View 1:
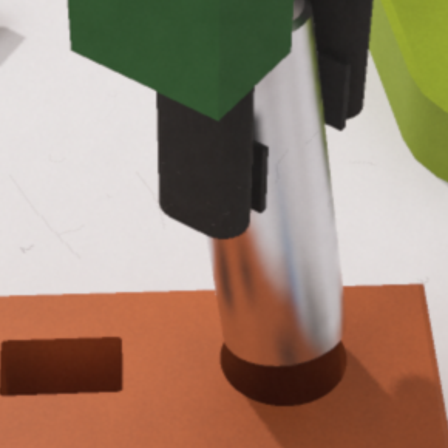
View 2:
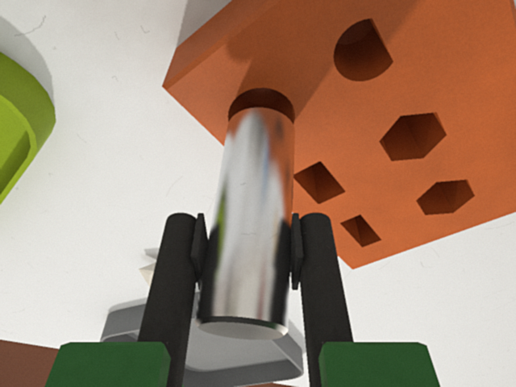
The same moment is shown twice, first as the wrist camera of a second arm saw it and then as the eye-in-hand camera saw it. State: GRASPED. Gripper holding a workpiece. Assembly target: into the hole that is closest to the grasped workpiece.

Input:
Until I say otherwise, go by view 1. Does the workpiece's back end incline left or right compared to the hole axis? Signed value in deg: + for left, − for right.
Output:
8
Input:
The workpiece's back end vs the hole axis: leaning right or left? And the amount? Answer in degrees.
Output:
Left, 8°
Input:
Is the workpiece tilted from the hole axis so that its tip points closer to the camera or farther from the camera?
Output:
Closer
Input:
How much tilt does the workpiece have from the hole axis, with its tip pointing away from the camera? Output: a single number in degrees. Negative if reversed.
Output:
-11
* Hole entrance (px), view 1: (283, 358)
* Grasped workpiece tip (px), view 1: (285, 332)
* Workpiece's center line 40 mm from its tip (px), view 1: (259, 145)
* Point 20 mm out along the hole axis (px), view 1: (286, 284)
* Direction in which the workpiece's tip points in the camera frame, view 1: [0.06, 0.77, 0.63]
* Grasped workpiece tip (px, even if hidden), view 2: (261, 129)
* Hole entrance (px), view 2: (261, 118)
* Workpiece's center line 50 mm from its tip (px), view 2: (247, 270)
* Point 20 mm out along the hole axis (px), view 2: (261, 154)
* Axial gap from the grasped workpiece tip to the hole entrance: 7.3 mm
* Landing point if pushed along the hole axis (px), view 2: (261, 117)
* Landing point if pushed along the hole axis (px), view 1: (284, 358)
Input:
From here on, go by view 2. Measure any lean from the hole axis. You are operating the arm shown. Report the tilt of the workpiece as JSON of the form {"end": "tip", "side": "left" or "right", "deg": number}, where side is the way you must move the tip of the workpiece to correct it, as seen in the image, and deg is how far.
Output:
{"end": "tip", "side": "left", "deg": 5}
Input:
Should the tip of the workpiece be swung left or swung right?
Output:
It should be swung left.
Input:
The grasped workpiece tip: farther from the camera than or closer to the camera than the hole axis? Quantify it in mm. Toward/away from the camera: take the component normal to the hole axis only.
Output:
Closer, 0.2 mm
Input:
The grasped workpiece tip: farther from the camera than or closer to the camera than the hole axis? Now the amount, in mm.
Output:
Closer, 0.2 mm
